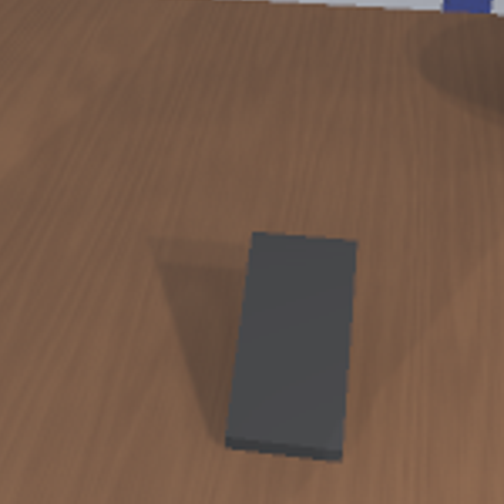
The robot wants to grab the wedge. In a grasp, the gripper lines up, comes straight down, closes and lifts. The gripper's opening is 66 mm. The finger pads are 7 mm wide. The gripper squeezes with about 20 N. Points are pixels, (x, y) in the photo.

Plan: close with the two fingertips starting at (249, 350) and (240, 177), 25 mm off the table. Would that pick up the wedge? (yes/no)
no
